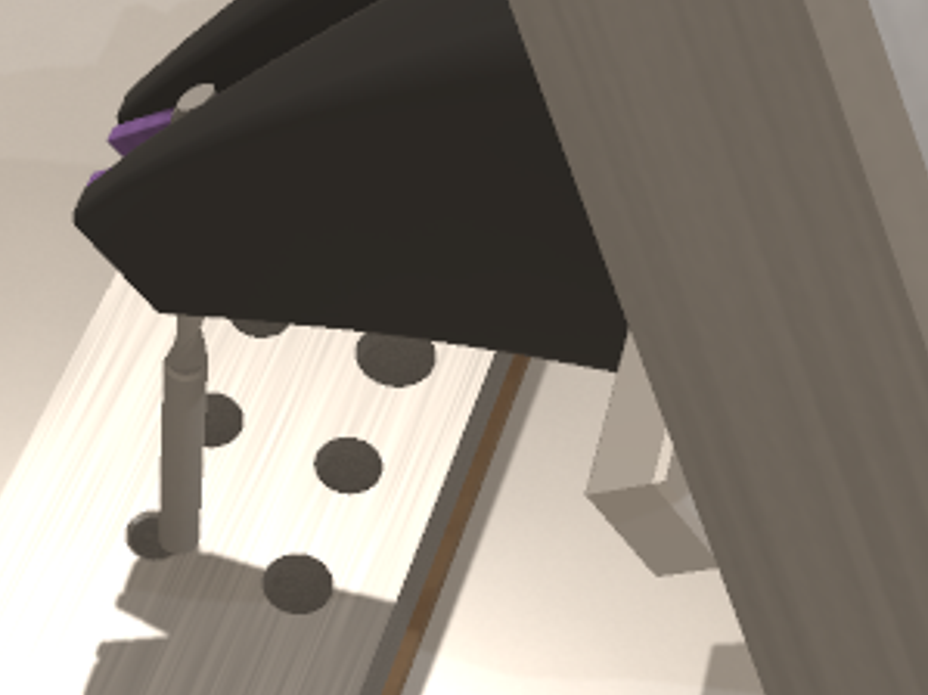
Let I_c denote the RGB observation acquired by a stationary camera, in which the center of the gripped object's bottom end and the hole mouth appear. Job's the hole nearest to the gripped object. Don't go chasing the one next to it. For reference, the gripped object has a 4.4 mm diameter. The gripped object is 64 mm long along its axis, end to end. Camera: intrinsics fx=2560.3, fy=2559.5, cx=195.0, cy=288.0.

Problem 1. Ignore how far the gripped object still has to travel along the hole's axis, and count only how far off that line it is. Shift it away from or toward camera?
Away
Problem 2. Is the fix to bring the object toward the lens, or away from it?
Away from the lens, 0.8 mm.
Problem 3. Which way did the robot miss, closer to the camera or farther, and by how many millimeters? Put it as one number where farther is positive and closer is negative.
-0.8 mm
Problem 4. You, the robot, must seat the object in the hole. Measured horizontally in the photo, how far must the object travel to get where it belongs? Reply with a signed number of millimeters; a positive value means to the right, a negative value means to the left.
-2.5 mm
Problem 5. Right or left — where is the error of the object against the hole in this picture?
Right
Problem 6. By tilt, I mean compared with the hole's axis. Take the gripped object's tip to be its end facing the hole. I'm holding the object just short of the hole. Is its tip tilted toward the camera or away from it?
Toward the camera.
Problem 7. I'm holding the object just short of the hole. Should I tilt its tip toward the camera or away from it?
Away from the camera.
